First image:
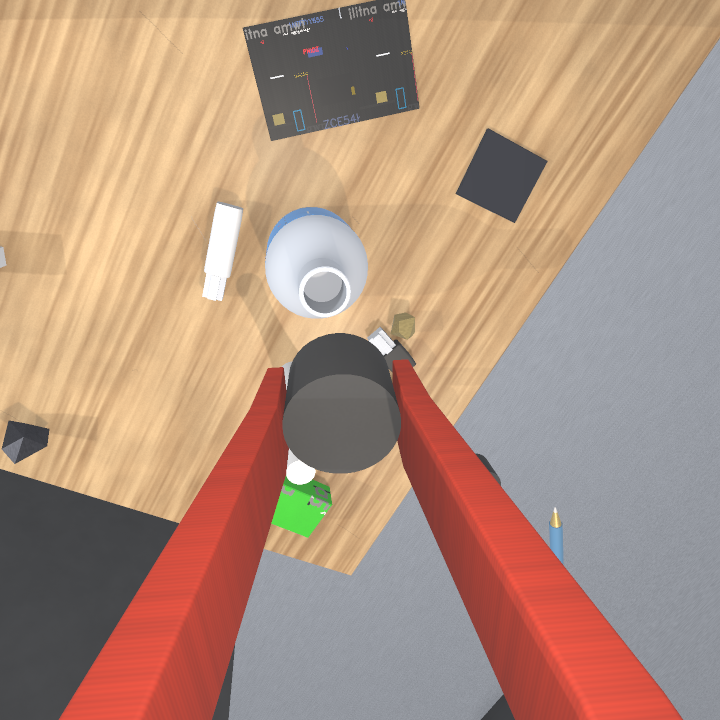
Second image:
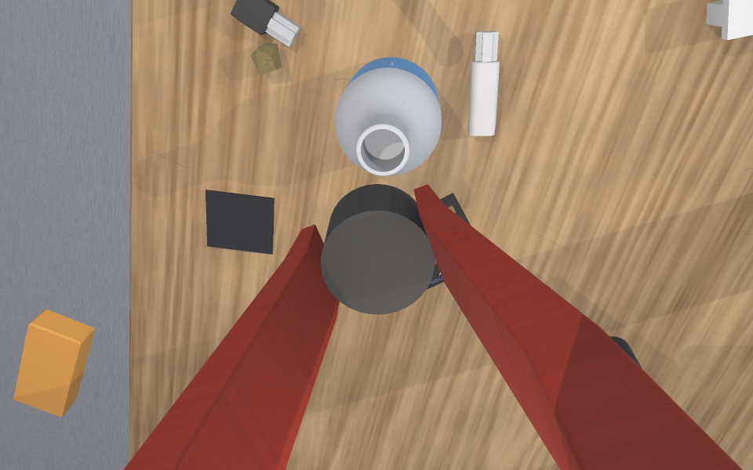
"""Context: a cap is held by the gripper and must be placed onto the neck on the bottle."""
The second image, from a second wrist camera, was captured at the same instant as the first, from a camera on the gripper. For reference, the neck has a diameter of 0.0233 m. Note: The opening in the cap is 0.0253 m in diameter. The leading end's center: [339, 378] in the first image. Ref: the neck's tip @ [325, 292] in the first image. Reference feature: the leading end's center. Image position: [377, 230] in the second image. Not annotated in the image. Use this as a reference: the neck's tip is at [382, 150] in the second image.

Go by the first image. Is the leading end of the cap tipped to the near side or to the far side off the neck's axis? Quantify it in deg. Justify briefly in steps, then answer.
Leading end at [339, 378]
20 mm back along its center line: [341, 418]
If it were straight, that would be at [348, 413]
The difference has a component of 2.1 px to the far side
At about 3.56 px/mm, that's 2.1 / 3.56 = 0.6 mm
Its back end leans asin(0.6 / 20) = 2° that way, so its leading end points to the near side
Final answer: 2° to the near side
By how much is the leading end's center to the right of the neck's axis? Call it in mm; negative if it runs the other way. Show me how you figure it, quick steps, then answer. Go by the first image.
Leading end at [339, 378], neck at [325, 292]
Gap along the axis ≈ 86.5 mm
Pushed straight on, it lands at [316, 295]
Its miss has a component of 8.7 px left
Scale that way ≈ 2.26 px/mm
Offset = 8.7 / 2.26 = 3.8 mm
Final answer: -3.8
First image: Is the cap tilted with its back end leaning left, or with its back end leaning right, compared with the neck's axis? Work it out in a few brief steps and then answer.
Leading end at [339, 378]
20 mm back along its center line: [341, 418]
If it were straight, that would be at [348, 413]
The difference has a component of 7.9 px left
At about 4.12 px/mm, that's 7.9 / 4.12 = 1.9 mm
Its back end leans asin(1.9 / 20) = 5° that way, so its leading end points right
Final answer: left
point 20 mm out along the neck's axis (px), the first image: [329, 305]
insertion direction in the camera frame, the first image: [-0.15, -0.39, 0.91]
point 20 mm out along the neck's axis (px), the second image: [379, 165]
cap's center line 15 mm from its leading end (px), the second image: [377, 251]
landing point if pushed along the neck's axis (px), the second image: [390, 146]
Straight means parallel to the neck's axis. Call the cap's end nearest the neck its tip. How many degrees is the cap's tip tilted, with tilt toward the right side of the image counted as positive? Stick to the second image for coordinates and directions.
-3°
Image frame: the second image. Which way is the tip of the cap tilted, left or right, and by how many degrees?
Left, 3 degrees
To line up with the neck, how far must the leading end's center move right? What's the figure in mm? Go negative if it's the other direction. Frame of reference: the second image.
-2.9
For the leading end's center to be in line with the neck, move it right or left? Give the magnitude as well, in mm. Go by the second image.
2.9 mm left
